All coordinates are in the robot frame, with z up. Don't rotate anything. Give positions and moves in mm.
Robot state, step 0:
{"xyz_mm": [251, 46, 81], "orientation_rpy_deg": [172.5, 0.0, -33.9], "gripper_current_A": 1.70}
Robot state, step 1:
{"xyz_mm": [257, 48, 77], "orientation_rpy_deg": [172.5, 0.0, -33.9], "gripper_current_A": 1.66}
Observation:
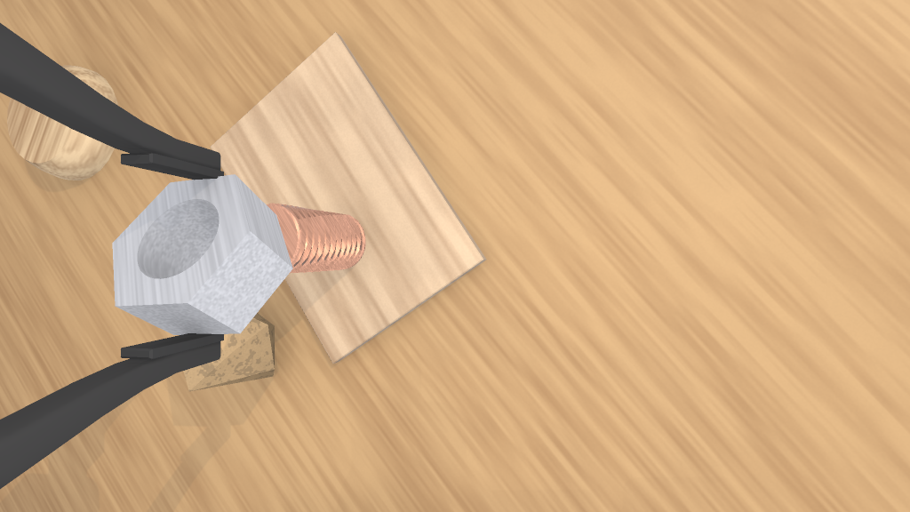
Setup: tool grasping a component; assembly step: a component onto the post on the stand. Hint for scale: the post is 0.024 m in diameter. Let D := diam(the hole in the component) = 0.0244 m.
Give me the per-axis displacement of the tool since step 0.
[6, 2, -4]
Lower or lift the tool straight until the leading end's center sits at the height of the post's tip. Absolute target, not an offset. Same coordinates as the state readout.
[257, 48, 58]
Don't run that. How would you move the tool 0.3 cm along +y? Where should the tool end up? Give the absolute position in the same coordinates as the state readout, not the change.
[257, 51, 77]
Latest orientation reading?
[172.5, 0.0, -33.9]
